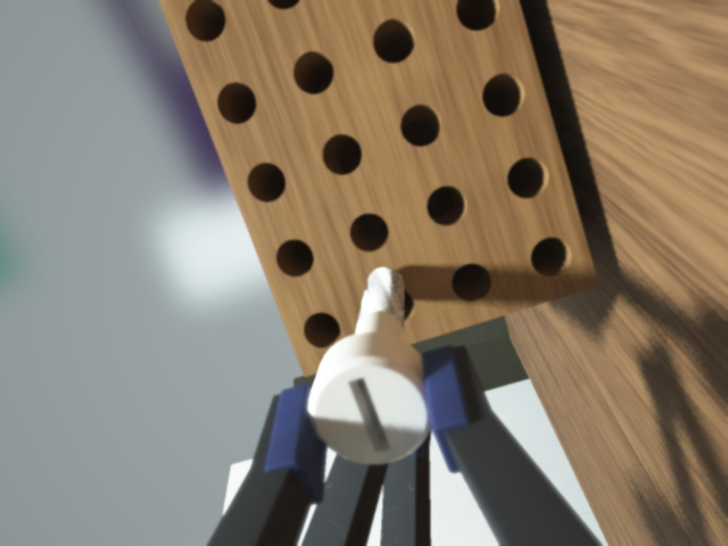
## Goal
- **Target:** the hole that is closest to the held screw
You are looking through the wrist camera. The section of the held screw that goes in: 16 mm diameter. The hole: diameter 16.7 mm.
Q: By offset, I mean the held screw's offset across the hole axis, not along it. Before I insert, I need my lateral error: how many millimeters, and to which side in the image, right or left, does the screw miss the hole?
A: 4.1 mm, left
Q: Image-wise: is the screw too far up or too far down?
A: Too far up
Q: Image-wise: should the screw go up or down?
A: Down
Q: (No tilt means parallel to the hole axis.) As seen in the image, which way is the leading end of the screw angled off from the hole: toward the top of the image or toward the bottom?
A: top
